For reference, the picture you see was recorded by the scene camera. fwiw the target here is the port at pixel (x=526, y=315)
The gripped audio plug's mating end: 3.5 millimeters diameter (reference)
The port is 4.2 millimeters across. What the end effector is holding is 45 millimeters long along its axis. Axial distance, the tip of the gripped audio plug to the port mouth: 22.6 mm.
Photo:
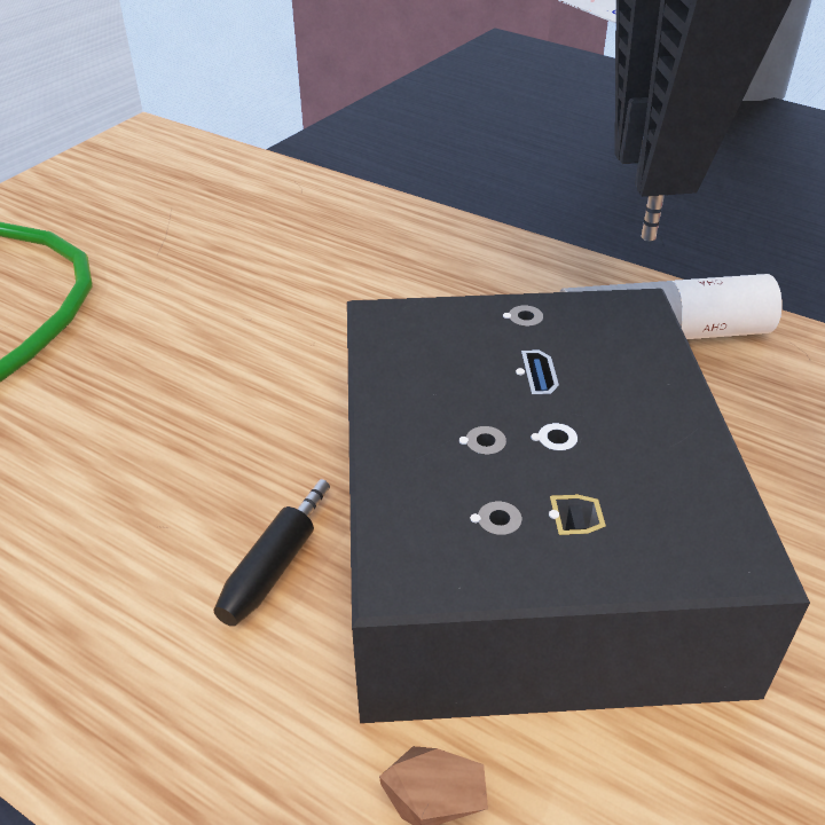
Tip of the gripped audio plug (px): (648, 238)
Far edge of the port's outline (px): (527, 310)
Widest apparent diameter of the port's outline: 16 px
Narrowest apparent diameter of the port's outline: 10 px
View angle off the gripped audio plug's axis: 60 degrees
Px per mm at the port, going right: 3.9
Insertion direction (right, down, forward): [0.00, 0.74, 0.67]
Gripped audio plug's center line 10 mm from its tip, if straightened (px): (655, 201)
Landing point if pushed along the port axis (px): (633, 315)
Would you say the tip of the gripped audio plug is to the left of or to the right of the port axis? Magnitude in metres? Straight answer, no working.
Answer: Right, 0.027 m
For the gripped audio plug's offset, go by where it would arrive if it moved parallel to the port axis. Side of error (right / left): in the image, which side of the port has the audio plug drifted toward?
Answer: Right
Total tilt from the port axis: 1 degree
